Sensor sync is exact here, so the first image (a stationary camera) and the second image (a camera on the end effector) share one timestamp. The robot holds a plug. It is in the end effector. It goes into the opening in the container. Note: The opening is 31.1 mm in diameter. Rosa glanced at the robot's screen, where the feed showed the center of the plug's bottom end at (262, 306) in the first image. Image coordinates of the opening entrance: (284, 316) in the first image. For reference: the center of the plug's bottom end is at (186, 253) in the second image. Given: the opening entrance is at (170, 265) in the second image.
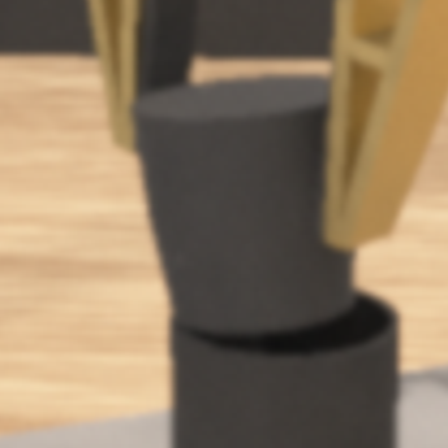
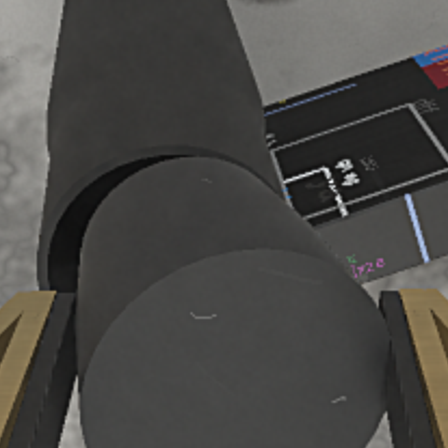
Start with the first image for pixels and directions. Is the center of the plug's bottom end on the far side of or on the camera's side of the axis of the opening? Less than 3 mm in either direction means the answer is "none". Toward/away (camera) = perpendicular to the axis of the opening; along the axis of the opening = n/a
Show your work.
The first image: leading end at (262, 306), opening at (284, 316)
The second image: leading end at (186, 253), opening at (170, 265)
Let g be the gap along the axis, d the offset away from the first image's camera, and s the offset to the right in the first image
s ≈ -3.3 mm
In the first image it looks 1.5 mm out along the axis: 0.94 g + 0.35 d = 1.5
In the second image it looks 2.2 mm across the axis (right is positive): 0.63 d - 0.77 s = 2.2
Solving: g = 1.8 mm, d = -0.5 mm
Answer: none
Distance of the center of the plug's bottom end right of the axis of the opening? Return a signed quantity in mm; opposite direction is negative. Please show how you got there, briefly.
Leading end at (262, 306), opening at (284, 316)
Gap along the axis ≈ 1.8 mm
Pushed straight in, it lands at (262, 317)
Its miss has a component of 22.4 px left
Scale that way ≈ 6.89 px/mm
Offset = 22.4 / 6.89 = 3.3 mm
Answer: -3.3
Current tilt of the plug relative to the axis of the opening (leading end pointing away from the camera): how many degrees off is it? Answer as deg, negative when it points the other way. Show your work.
If it were straight, the plug would be seen about 70° from end-on
It's seen about 75° from end-on
Its rear end leans 75 - 70 = 5° away from the camera, so its leading end points towards the camera
Answer: -5
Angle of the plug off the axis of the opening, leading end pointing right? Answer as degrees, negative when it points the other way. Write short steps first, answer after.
Leading end at (262, 306)
30 mm back along its center line: (244, 101)
If it were straight, that would be at (263, 104)
The difference has a component of 19.7 px left
At about 7.04 px/mm, that's 19.7 / 7.04 = 2.8 mm
Its rear end leans asin(2.8 / 30) = 5° that way, so its leading end points right
Answer: 5
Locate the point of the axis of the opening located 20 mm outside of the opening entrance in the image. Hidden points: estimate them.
(285, 184)
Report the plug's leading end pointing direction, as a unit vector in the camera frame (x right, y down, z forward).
[0.10, 0.98, 0.17]
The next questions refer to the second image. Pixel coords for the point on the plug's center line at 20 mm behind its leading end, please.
(219, 336)
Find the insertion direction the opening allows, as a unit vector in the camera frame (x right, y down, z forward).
[-0.14, -0.32, 0.94]
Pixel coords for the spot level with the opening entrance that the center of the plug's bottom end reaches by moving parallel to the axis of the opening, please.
(185, 246)
